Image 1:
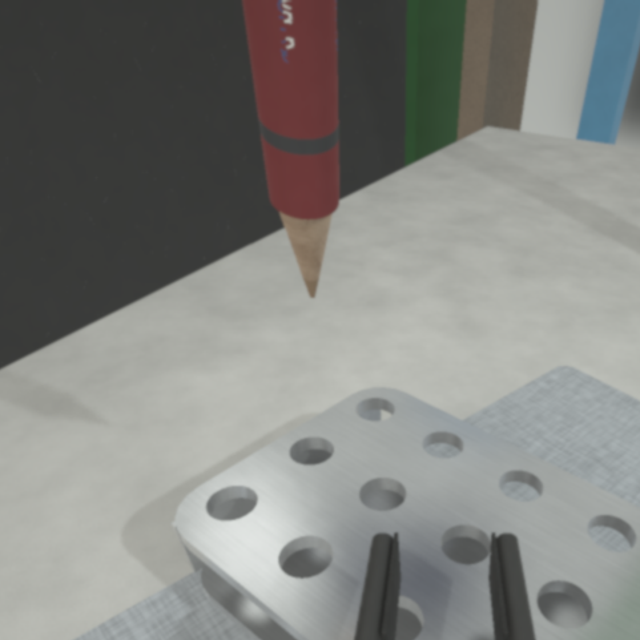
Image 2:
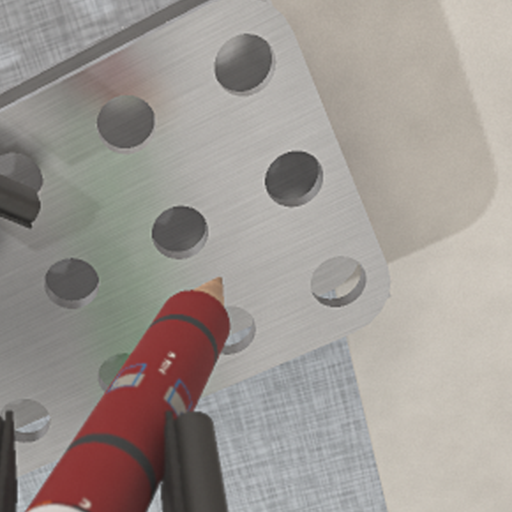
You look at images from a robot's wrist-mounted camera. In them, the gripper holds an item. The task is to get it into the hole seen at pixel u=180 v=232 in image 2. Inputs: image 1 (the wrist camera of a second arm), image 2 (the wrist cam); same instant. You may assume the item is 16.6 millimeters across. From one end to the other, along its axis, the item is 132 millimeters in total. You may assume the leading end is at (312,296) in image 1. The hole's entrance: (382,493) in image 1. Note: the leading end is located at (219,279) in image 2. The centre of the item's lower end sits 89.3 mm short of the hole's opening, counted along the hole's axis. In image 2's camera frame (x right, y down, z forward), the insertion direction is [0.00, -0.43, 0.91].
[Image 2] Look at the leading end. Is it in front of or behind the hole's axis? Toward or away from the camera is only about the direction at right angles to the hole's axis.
In front
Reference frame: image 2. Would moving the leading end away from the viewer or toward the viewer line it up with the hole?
Away
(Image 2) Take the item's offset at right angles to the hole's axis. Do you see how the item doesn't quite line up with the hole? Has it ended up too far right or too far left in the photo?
It's ended up too far right.
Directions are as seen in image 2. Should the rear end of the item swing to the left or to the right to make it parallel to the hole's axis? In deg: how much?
Right, 16 degrees
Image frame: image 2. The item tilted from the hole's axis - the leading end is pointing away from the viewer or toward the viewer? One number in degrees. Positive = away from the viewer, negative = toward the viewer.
8
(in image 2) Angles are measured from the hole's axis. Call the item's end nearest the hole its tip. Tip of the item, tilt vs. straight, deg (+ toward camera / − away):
-8°
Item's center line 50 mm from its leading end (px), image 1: (298,110)
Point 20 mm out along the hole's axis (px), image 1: (381,458)
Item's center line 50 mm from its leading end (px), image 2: (175,358)
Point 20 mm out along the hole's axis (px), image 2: (185,253)
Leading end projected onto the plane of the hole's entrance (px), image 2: (187,178)
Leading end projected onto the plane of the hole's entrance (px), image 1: (336,504)
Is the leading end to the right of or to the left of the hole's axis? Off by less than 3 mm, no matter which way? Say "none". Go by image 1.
Left
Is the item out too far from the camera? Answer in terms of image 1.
No
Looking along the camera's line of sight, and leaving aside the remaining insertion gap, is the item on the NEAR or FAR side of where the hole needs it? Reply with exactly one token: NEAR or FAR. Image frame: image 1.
NEAR
